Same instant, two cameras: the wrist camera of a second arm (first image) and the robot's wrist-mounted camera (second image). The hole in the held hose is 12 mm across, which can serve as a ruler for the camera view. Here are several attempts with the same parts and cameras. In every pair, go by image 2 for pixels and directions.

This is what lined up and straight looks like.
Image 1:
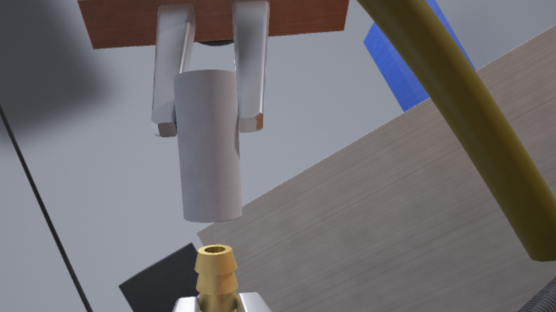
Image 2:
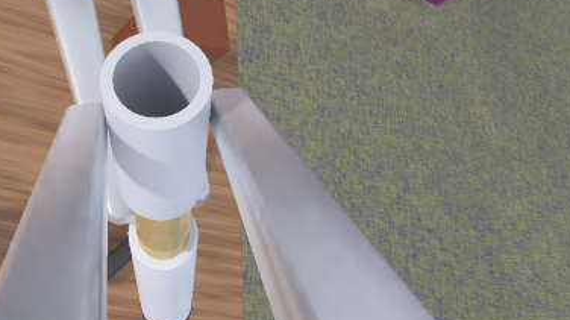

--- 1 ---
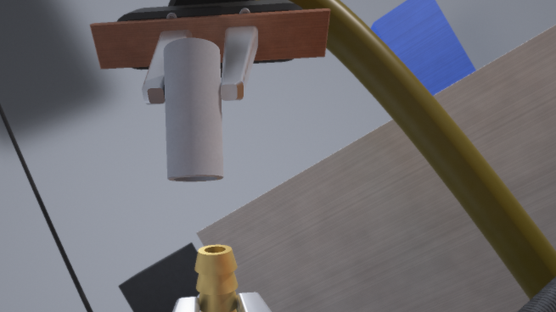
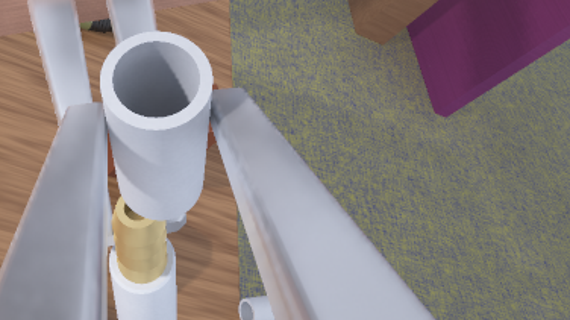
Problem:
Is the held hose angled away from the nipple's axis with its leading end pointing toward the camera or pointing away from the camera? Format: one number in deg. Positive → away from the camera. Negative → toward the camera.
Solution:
11

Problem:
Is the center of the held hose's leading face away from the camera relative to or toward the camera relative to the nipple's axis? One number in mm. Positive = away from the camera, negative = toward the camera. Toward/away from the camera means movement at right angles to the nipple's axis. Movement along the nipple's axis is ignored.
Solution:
-5.4

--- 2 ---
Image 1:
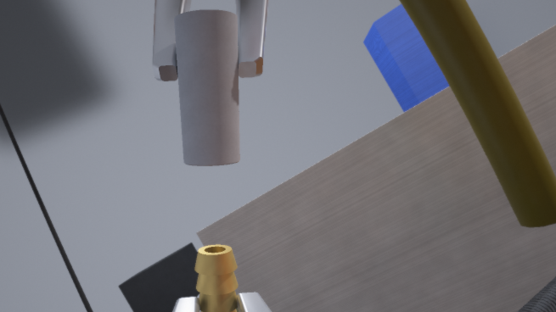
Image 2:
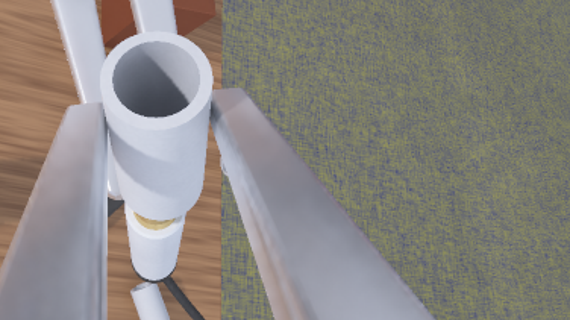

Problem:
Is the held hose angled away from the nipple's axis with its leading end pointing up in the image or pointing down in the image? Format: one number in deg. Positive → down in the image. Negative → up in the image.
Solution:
5

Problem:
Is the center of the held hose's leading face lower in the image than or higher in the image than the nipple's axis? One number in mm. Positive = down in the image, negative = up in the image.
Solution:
6.2
